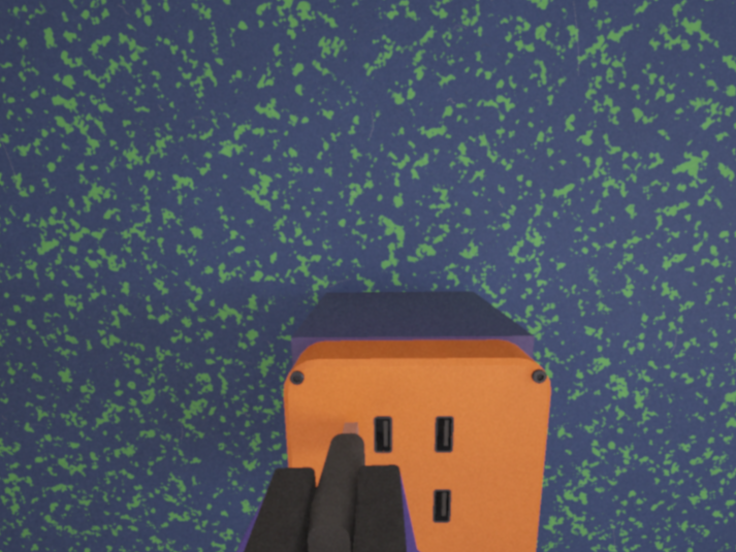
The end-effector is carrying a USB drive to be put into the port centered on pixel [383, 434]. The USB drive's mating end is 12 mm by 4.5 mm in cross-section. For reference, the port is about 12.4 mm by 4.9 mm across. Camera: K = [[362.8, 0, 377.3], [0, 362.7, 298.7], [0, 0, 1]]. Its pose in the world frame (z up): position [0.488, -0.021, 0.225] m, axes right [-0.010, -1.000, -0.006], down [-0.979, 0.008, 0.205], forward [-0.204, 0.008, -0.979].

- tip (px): [352, 439]
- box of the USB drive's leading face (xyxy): [344, 421, 359, 456]
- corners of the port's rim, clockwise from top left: [375, 418], [390, 418], [390, 451], [376, 451]
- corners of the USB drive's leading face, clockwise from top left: [344, 422], [358, 421], [359, 456], [346, 456]
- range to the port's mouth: 13.2 cm
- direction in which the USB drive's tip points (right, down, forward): [0.02, -0.12, 0.99]
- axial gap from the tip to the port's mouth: 3 mm
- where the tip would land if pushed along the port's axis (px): [353, 433]
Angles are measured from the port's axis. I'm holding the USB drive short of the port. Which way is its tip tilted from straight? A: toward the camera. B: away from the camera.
B
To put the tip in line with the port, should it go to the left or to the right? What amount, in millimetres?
right, 10 mm
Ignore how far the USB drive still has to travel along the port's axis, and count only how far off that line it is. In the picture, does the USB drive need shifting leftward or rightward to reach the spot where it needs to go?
It needs shifting rightward.
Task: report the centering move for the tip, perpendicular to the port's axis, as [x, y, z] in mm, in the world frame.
[-0.6, -10.3, 0.0]
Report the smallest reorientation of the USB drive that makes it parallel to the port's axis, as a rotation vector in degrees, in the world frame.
[1, -5, 0]
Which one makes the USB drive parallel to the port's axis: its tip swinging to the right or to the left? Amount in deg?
left, 1 degree
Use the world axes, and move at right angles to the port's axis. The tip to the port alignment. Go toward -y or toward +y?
-y
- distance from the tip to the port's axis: 10 mm
